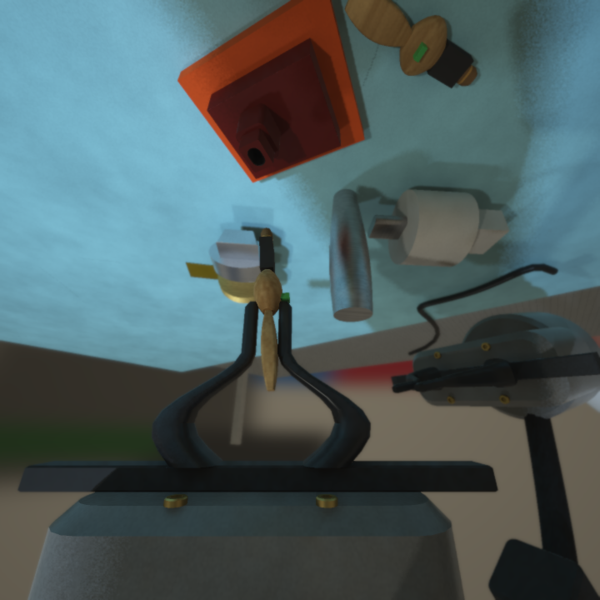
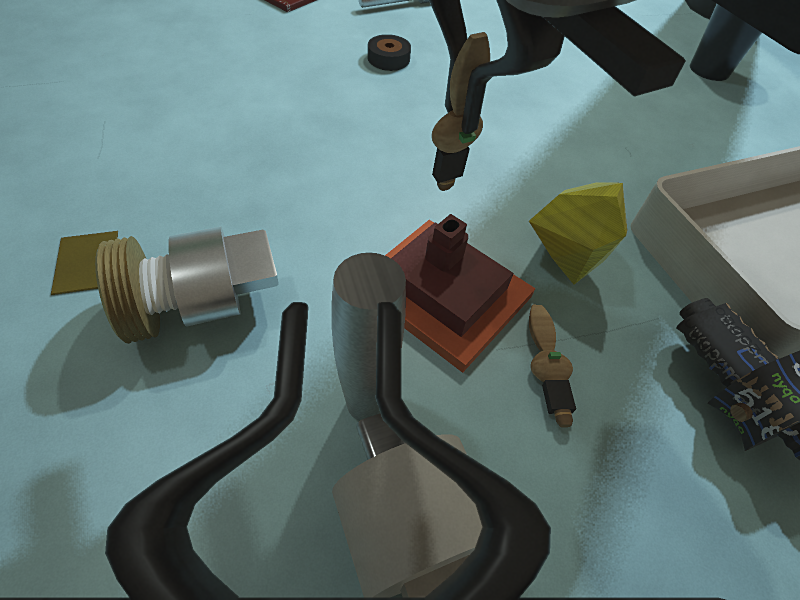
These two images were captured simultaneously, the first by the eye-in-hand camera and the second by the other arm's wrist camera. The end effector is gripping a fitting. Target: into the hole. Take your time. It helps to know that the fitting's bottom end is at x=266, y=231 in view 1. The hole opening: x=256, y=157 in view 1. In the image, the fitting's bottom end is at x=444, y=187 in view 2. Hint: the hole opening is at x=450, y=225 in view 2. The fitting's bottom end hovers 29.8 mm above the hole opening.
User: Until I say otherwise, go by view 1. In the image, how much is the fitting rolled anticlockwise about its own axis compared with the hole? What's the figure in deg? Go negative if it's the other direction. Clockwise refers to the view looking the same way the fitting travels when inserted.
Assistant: -24
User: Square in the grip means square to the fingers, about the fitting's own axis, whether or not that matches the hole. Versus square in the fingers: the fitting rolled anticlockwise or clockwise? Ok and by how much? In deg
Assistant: 0 degrees
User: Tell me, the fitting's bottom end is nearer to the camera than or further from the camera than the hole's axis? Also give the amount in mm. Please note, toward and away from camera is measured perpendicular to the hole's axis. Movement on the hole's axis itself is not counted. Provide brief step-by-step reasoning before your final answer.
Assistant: View 1: leading end at x=266, y=231, hole at x=256, y=157
View 2: leading end at x=444, y=187, hole at x=450, y=225
Let g be the gap along the axis, d the offset away from view 1's camera, and s the offset to the right in view 1
s ≈ 7.4 mm
In view 1 it looks 25.3 mm out along the axis: 0.61 g + 0.79 d - 0.04 s = 25.3
In view 2 it looks 13.8 mm out along the axis: 0.71 g - 0.29 d - 0.64 s = 13.8
Solving: g = 29.9 mm, d = 9.3 mm
Final answer: 9.3 mm further
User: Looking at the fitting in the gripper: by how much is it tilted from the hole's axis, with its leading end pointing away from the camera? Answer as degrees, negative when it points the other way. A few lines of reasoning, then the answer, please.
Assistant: If it were straight, the fitting would be seen about 51° from end-on
It's seen about 52° from end-on
Its tail end leans 52 - 51 = 1° further from the camera, so its leading end points nearer to the camera
Final answer: -1
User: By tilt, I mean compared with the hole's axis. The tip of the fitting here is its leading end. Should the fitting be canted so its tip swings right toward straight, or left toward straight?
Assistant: Right
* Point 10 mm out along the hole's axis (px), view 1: x=254, y=174
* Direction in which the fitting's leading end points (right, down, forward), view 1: [-0.07, -0.91, 0.41]
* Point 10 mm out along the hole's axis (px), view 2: x=454, y=209
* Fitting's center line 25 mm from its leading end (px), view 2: x=456, y=136
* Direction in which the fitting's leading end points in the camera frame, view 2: [-0.08, 0.51, 0.86]
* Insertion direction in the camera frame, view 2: [-0.07, 0.59, 0.81]
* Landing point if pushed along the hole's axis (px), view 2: x=435, y=240
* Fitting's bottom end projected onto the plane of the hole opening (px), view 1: x=271, y=178
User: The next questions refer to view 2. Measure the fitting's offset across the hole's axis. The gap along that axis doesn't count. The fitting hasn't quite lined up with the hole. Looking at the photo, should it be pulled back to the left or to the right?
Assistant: It should be pulled back to the right.
